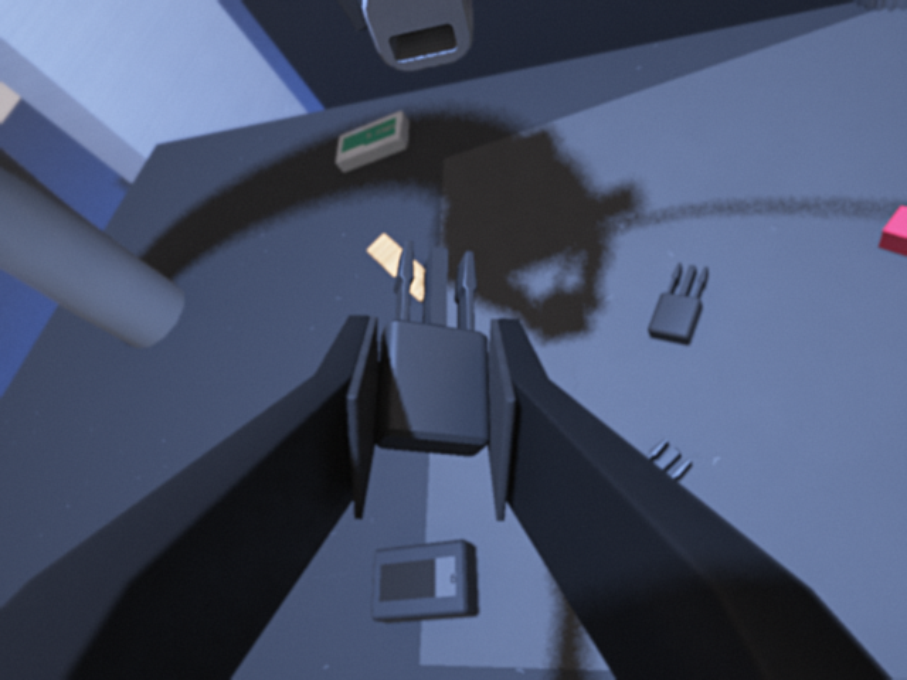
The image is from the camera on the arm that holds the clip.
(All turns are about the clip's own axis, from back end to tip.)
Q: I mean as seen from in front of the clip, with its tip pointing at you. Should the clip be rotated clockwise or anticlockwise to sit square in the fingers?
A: clockwise
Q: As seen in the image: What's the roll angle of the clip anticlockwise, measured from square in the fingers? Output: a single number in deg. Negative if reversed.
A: -15
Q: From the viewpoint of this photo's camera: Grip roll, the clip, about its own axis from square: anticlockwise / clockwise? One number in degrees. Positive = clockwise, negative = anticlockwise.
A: 15
